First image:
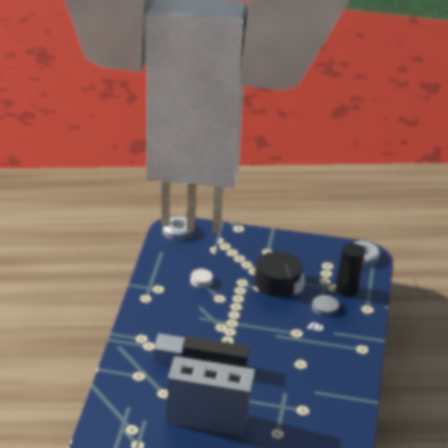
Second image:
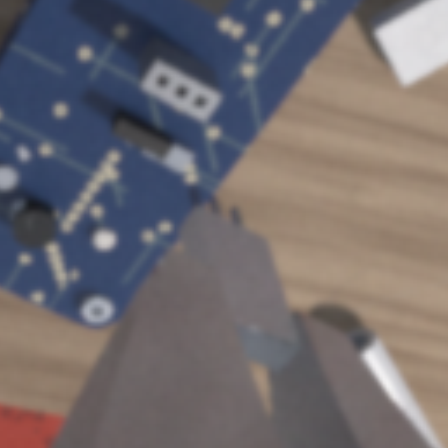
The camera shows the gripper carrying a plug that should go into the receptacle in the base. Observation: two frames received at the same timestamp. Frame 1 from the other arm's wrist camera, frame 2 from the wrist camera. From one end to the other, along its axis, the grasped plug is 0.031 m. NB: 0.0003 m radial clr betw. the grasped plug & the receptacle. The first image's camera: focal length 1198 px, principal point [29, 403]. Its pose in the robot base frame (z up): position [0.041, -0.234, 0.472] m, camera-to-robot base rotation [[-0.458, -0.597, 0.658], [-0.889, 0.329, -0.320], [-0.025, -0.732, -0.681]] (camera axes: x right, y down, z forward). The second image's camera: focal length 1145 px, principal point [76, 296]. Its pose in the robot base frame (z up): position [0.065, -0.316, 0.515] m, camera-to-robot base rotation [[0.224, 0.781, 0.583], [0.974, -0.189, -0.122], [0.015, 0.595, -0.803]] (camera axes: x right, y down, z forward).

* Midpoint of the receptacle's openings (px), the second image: [181, 92]
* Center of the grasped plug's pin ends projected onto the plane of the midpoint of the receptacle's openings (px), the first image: [180, 354]
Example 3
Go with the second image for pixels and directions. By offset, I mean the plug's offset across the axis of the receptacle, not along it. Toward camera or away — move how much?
5.8 mm toward the camera.
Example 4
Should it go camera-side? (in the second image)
Yes.
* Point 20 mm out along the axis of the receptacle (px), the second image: [193, 157]
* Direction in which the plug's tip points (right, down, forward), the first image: [0.07, 0.74, 0.67]
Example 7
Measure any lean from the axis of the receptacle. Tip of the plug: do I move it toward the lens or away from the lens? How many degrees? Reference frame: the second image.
Away from the lens, 2°
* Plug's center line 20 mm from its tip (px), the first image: [194, 93]
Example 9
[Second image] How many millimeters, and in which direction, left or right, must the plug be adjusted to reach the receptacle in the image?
1.6 mm, left
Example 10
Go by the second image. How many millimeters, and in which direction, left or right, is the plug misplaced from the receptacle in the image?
1.6 mm, right
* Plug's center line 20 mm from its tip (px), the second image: [236, 286]
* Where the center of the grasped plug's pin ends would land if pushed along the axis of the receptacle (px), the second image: [197, 122]
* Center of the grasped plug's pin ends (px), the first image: [191, 227]
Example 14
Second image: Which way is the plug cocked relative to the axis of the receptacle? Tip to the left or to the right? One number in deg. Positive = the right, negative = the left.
-2
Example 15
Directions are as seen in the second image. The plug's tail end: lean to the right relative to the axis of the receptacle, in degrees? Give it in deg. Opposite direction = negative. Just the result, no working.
2
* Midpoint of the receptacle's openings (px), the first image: [211, 373]
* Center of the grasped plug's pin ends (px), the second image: [213, 199]
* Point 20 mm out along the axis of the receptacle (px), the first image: [223, 262]
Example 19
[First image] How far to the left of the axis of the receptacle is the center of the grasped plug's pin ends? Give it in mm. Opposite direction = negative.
4.7
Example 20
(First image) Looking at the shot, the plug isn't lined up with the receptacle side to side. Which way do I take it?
Right
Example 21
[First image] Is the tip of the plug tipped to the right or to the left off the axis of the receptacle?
Right
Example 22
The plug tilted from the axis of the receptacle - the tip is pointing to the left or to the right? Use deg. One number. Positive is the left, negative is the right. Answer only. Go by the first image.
-2
